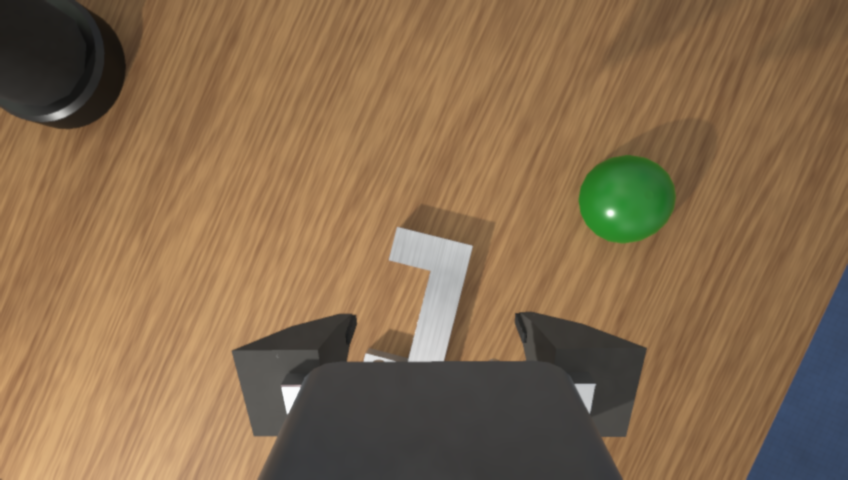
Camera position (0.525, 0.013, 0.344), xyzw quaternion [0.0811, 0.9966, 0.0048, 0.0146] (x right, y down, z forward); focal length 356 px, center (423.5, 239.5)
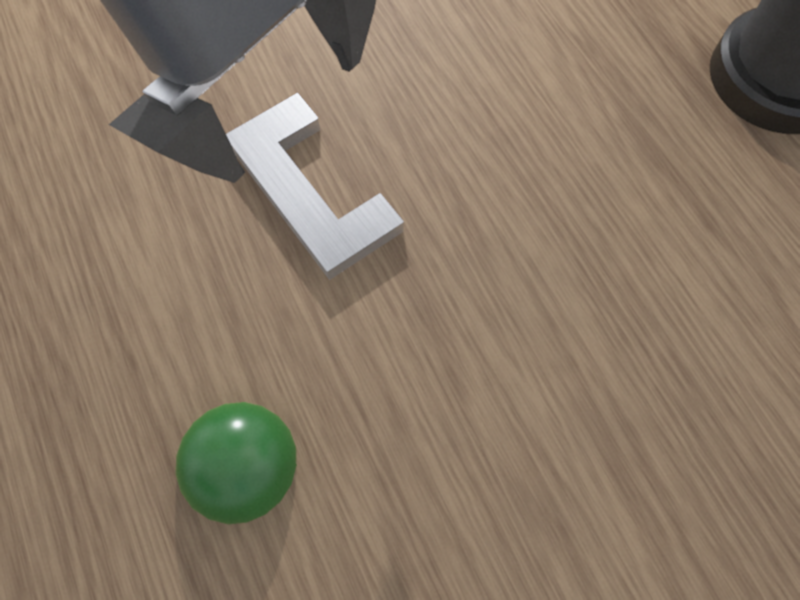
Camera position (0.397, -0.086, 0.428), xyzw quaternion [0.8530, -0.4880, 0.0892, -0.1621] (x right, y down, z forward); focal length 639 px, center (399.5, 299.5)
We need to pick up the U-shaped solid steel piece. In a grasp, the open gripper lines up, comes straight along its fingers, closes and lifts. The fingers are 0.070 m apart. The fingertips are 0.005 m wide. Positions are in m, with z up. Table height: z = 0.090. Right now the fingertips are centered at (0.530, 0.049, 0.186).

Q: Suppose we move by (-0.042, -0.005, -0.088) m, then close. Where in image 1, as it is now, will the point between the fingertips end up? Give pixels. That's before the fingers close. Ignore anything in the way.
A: (494, 271)

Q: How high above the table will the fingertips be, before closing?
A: 0.009 m

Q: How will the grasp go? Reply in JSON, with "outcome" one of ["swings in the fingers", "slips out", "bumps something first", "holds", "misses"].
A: {"outcome": "bumps something first"}

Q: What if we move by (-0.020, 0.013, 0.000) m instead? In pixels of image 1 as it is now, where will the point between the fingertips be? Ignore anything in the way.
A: (484, 339)

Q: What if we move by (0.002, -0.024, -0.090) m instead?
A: (426, 255)
